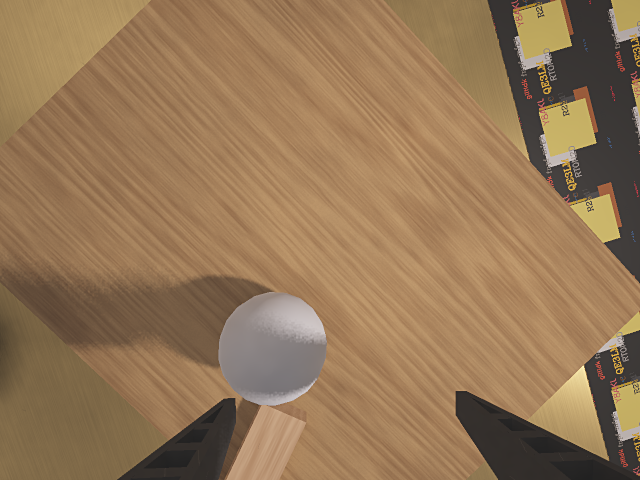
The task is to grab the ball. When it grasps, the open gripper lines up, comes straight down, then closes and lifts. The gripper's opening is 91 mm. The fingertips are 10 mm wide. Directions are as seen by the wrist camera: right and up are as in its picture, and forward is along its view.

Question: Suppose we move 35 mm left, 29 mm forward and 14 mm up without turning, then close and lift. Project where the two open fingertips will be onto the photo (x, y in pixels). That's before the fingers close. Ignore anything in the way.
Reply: (180, 351) and (361, 347)

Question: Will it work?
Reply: Yes.

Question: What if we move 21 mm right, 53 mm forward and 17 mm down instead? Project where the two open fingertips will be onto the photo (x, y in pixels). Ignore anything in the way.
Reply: (297, 389) and (452, 385)

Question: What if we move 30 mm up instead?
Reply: (235, 335) and (455, 330)
